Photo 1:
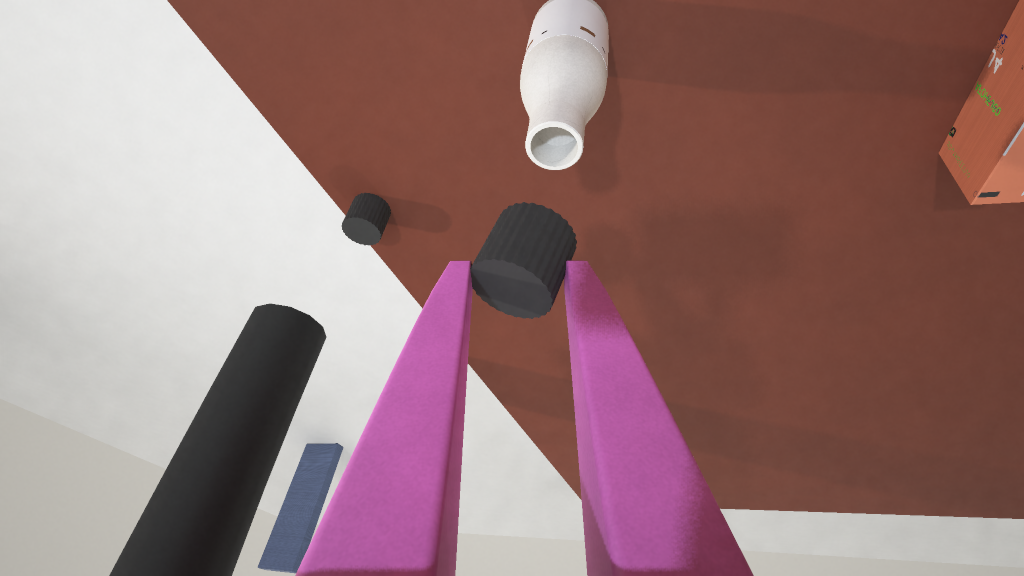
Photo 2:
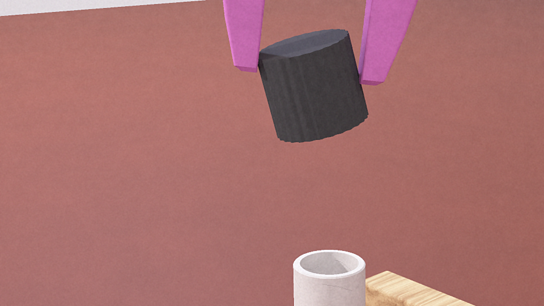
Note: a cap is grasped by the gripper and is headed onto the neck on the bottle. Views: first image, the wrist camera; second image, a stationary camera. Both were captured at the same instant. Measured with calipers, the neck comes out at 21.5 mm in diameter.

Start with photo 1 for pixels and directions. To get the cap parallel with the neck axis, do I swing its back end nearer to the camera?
yes
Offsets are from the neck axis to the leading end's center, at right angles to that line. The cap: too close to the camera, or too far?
Too far
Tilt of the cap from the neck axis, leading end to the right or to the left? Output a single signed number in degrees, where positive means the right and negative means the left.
13
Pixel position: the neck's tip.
(554, 147)
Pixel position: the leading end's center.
(537, 234)
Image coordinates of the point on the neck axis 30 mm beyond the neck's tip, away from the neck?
(546, 202)
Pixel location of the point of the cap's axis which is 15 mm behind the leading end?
(520, 268)
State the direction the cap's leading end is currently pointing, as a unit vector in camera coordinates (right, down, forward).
[0.36, -0.75, 0.55]
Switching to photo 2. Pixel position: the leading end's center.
(322, 124)
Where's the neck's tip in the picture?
(329, 262)
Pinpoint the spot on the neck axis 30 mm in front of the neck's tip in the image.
(328, 166)
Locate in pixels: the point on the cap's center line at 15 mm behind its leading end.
(309, 74)
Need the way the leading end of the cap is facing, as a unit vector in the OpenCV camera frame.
[0.26, 0.92, 0.30]
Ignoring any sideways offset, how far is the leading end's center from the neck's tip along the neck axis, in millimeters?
43.1 mm
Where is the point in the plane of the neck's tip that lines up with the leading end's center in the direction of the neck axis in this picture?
(324, 265)
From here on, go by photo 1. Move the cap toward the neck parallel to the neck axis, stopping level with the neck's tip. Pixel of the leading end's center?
(549, 151)
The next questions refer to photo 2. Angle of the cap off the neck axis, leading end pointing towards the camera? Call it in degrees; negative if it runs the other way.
-2
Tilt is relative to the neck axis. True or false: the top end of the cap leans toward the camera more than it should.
True
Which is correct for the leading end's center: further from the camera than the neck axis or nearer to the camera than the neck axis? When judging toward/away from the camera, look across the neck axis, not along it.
nearer
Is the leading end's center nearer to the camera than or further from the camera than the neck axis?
nearer
